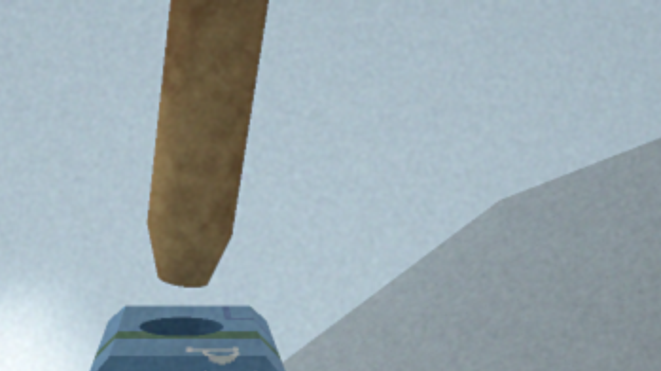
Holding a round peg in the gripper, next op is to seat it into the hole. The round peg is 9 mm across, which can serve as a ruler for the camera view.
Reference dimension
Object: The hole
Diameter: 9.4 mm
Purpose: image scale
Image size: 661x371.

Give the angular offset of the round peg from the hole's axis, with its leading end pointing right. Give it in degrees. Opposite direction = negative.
-8
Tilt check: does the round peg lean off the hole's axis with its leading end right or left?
left
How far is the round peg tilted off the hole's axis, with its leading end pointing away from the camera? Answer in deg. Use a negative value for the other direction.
6
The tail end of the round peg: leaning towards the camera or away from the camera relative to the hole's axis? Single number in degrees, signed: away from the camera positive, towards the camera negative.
-6
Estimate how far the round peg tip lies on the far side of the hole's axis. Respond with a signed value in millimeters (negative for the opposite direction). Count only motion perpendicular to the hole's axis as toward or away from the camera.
-2
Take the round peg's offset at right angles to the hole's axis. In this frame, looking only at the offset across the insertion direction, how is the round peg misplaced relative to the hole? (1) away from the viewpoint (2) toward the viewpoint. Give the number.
2
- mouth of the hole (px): [181, 326]
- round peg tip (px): [183, 279]
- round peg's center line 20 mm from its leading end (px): [210, 72]
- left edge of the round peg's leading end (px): [157, 276]
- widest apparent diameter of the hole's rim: 84 px
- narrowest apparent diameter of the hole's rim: 19 px
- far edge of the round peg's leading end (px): [183, 272]
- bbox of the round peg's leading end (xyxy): [157, 271, 208, 287]
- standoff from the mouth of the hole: 5 mm
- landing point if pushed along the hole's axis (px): [183, 330]
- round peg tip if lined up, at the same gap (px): [181, 276]
